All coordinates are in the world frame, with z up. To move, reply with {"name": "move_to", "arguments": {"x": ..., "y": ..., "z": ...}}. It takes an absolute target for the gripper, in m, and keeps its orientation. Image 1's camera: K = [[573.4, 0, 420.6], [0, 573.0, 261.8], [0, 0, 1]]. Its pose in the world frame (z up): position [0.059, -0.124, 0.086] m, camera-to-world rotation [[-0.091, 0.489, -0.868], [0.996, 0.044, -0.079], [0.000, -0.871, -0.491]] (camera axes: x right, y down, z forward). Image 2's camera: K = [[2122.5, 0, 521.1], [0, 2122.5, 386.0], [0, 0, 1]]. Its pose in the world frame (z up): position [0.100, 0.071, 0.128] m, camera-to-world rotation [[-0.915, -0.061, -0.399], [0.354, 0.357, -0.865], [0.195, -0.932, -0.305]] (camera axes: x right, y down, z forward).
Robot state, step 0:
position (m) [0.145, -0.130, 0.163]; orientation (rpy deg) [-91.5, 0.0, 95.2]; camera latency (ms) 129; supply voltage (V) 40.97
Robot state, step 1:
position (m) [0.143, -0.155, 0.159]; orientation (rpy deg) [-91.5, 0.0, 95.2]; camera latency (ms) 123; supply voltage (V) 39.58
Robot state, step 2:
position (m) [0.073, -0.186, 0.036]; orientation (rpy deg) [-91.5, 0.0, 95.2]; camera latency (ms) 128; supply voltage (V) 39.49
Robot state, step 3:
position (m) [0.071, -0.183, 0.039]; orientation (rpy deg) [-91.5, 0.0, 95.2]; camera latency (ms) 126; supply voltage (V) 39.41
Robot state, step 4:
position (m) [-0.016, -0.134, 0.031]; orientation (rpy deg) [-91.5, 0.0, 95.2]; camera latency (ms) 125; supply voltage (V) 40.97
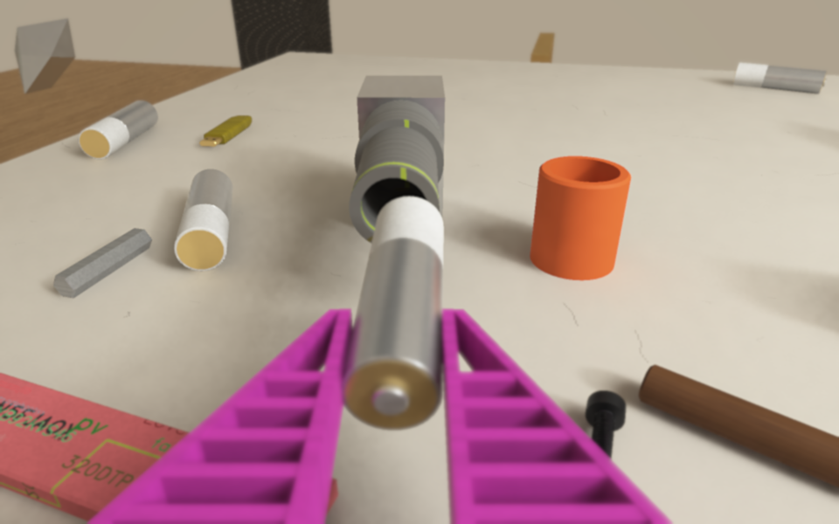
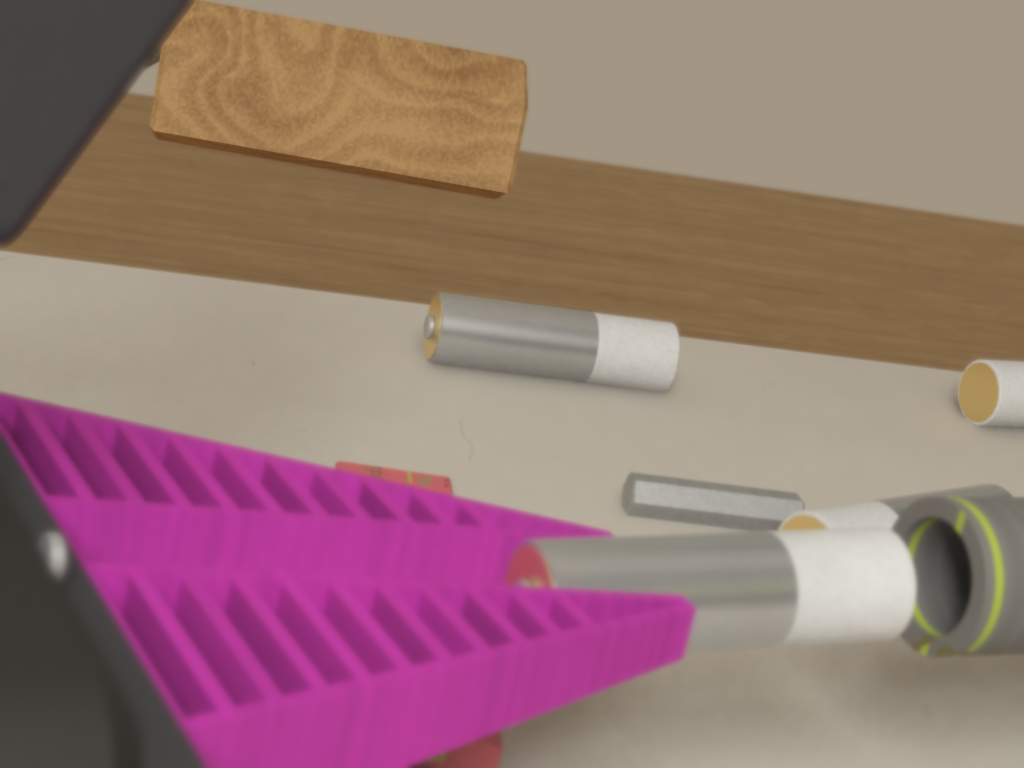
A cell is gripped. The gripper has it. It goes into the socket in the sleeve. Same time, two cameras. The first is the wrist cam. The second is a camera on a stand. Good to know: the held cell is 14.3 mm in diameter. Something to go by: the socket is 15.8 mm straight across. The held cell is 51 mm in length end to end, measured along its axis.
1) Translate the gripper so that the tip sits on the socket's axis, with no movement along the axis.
{"name": "move_to", "arguments": {"x": -0.016, "y": -0.138, "z": 0.030}}
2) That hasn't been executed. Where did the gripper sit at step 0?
[0.145, -0.130, 0.163]
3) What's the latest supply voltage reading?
40.97 V
